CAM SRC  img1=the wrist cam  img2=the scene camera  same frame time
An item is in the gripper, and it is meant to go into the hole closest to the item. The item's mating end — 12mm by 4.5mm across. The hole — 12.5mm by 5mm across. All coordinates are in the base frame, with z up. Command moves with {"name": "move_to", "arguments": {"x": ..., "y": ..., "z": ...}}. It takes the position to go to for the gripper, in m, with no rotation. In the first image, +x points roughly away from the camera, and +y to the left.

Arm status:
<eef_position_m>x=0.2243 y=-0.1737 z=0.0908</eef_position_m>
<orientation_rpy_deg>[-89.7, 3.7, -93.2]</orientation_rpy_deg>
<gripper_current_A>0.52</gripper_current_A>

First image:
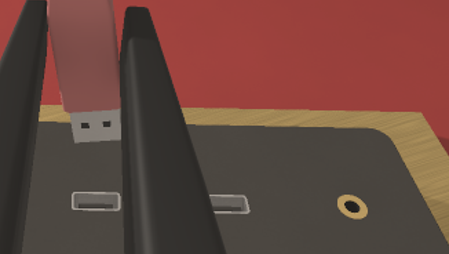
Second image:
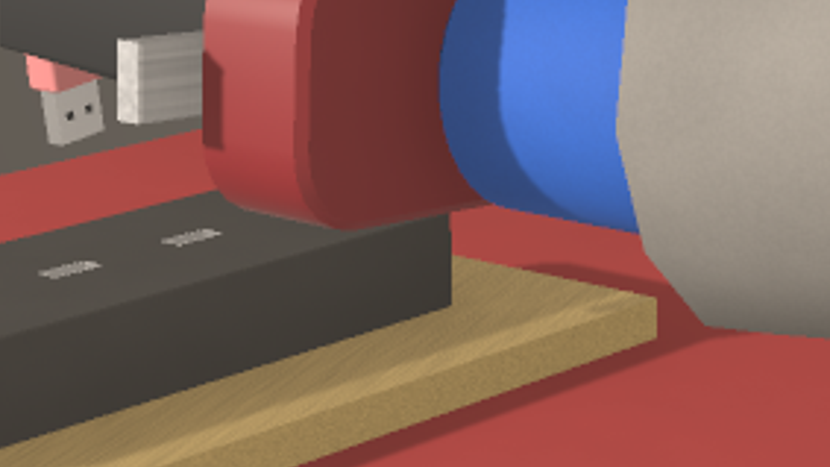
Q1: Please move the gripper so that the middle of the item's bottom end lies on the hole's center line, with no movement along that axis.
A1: {"name": "move_to", "arguments": {"x": 0.2284, "y": -0.1736, "z": 0.0908}}
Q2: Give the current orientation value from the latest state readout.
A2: [-89.7, 3.7, -93.2]
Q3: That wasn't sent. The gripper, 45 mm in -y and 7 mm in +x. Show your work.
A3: Now at x=0.2243 y=-0.1737 z=0.0908
Move by x=0.0070 y=-0.0450 z=0.0000
x: 0.2243 + 0.0070 = 0.2313
y: -0.1737 - 0.0450 = -0.2187
z: 0.0908 + 0.0000 = 0.0908
Final answer: {"name": "move_to", "arguments": {"x": 0.2313, "y": -0.2187, "z": 0.0908}}
